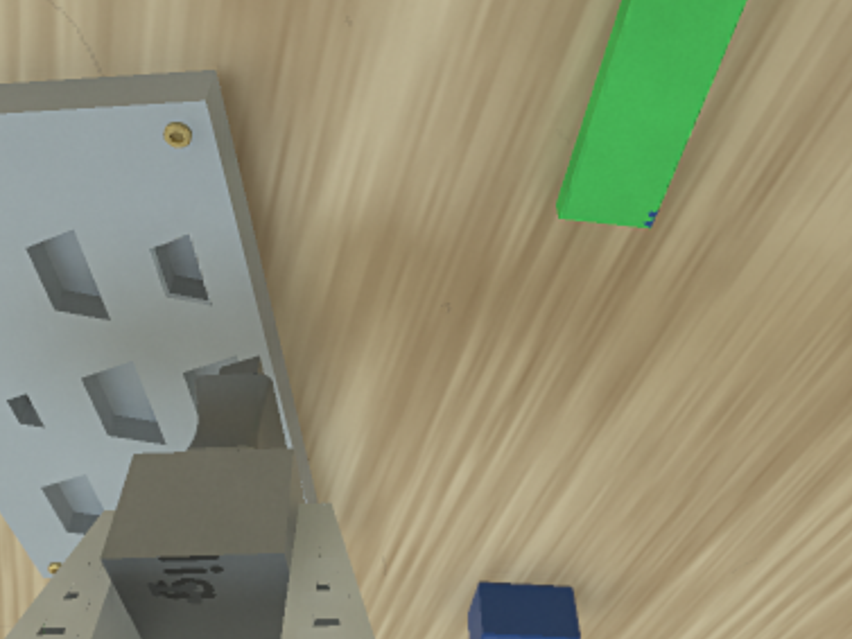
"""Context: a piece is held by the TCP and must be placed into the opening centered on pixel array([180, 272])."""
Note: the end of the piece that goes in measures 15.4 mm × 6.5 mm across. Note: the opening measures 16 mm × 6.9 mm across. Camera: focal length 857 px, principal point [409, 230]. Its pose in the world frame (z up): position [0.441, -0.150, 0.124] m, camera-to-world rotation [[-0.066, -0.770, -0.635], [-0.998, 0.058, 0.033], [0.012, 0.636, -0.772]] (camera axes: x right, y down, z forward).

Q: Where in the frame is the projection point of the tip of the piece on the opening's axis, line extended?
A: [145, 390]

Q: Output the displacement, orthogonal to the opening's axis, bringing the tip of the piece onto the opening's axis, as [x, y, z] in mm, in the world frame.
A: [0.6, 15.8, 0.0]

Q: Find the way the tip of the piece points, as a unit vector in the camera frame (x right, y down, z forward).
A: [-0.01, -0.64, 0.77]

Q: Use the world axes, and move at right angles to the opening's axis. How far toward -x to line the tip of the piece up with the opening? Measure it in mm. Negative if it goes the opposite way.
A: -1

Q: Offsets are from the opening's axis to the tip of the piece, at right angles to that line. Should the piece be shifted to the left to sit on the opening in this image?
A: Yes

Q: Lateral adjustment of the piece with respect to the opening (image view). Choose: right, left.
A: Left

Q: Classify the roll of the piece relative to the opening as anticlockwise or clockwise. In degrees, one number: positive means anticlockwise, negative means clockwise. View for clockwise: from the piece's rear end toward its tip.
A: -1

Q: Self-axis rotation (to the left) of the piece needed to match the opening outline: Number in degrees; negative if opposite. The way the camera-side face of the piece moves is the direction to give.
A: 1

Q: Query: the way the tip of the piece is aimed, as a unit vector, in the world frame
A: [0.00, 0.00, -1.00]

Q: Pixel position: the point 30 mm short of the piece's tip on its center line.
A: [215, 570]

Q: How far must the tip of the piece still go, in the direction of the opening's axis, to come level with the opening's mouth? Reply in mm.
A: 27 mm

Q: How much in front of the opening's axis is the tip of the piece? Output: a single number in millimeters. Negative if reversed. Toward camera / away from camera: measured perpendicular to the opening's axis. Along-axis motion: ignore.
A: 5

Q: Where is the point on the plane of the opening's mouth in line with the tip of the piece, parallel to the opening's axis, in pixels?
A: [267, 269]
